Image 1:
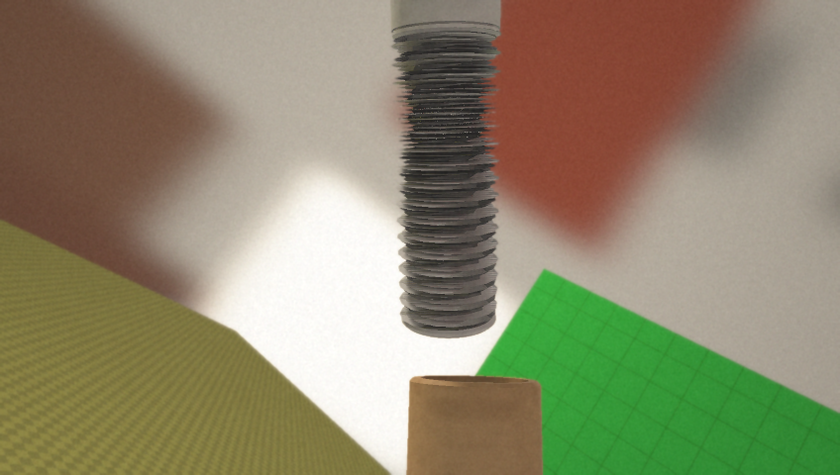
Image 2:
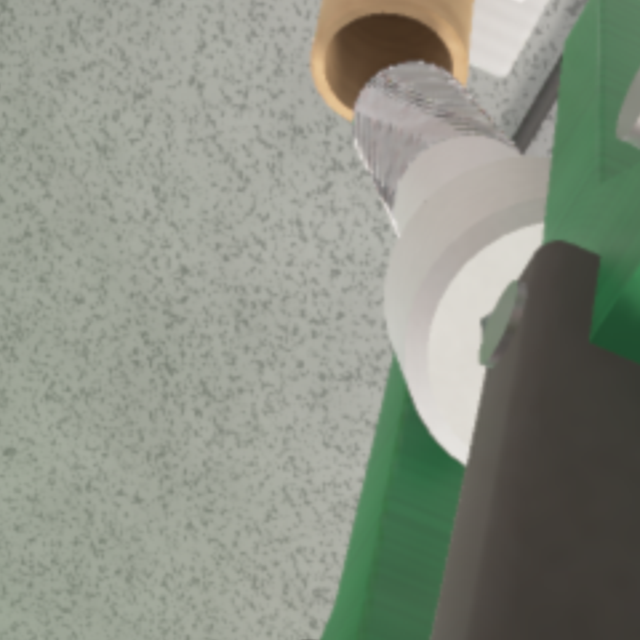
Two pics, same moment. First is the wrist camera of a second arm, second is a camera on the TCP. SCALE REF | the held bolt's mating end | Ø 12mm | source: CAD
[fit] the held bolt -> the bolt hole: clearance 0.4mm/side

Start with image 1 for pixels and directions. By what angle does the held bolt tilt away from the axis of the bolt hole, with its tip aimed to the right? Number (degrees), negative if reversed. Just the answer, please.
1
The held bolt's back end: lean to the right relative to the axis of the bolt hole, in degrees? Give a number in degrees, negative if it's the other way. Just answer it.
-1
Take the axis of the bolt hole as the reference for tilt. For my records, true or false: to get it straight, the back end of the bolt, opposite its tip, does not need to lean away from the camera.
False
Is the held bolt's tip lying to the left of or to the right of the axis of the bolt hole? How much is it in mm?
3.2 mm left
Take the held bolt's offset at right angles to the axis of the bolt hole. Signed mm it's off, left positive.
3.2 mm
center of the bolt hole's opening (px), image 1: (474, 378)
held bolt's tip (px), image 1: (448, 320)
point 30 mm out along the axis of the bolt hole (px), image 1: (475, 140)
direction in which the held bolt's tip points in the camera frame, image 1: [0.02, 0.97, 0.23]
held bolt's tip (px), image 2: (412, 121)
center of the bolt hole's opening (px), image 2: (388, 68)
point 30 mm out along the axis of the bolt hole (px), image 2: (359, 261)
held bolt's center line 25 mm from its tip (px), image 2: (453, 184)
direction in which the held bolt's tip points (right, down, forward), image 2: [-0.17, -0.22, 0.96]
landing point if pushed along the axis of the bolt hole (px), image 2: (417, 82)
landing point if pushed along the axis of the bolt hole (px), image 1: (447, 377)
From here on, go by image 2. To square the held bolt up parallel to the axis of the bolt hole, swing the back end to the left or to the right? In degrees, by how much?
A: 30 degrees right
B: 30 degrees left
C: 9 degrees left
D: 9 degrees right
C
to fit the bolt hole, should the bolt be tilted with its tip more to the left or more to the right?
right
